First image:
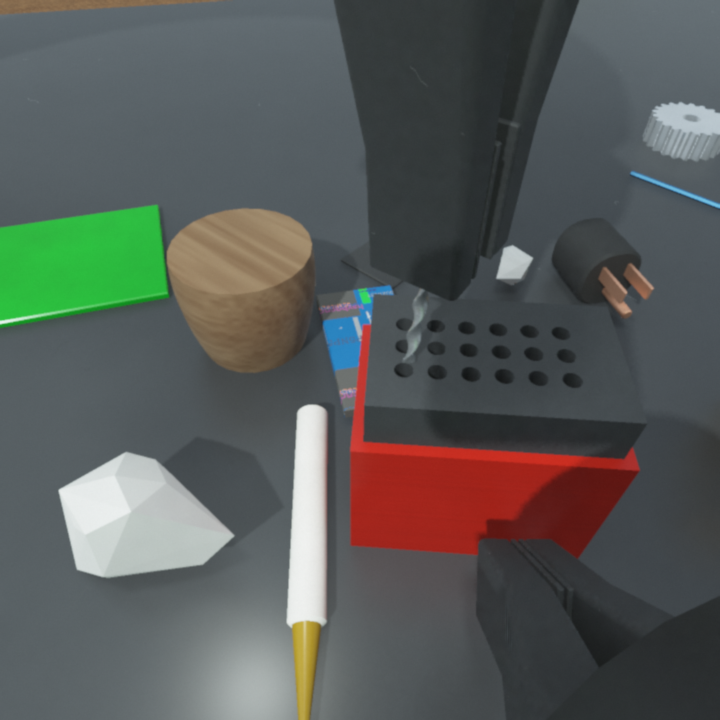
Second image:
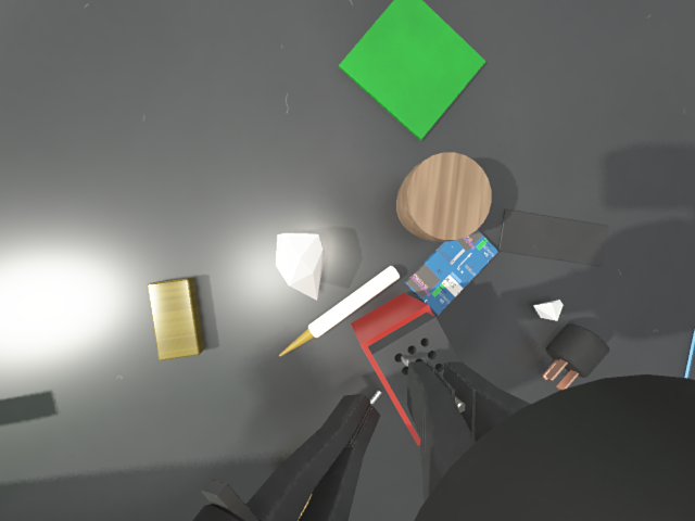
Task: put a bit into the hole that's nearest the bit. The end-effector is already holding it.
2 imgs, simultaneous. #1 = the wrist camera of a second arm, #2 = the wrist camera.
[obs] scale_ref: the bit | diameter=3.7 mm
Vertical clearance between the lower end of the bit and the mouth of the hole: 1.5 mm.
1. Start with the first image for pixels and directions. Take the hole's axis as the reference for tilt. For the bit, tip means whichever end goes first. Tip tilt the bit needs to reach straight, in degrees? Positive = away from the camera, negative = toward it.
+7°
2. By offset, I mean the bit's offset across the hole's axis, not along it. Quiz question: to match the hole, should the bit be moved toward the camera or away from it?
Toward it
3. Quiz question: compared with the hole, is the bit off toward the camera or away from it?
Away from it
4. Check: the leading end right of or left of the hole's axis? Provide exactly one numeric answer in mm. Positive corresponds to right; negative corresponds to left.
1.0
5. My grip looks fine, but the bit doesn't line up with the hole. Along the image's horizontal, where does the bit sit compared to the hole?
To the right of it.
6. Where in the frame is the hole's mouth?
[403, 370]
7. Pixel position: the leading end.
[408, 361]
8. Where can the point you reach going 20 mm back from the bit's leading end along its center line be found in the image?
[422, 296]
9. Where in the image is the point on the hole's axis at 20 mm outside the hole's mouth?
[409, 311]
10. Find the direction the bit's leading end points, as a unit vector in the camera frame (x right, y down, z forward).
[-0.10, 0.76, 0.65]
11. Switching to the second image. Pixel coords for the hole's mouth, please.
[399, 357]
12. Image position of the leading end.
[403, 358]
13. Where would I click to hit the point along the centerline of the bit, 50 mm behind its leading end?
[454, 401]
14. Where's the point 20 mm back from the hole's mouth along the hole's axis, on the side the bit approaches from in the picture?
[409, 371]
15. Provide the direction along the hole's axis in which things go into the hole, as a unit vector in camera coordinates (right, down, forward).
[-0.10, -0.03, 0.99]
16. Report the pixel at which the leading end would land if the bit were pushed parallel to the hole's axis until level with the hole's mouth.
[402, 357]
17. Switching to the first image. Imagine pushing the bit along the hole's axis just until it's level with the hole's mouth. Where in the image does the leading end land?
[408, 365]
